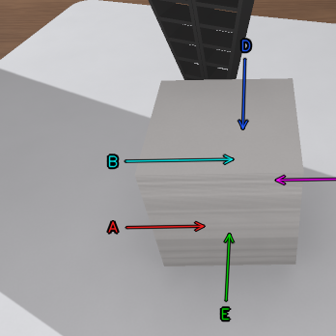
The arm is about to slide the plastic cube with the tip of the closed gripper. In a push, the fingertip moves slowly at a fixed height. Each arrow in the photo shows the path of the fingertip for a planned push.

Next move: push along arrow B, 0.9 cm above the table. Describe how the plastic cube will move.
It slides, and turns clockwise by about 45° (seen from above).
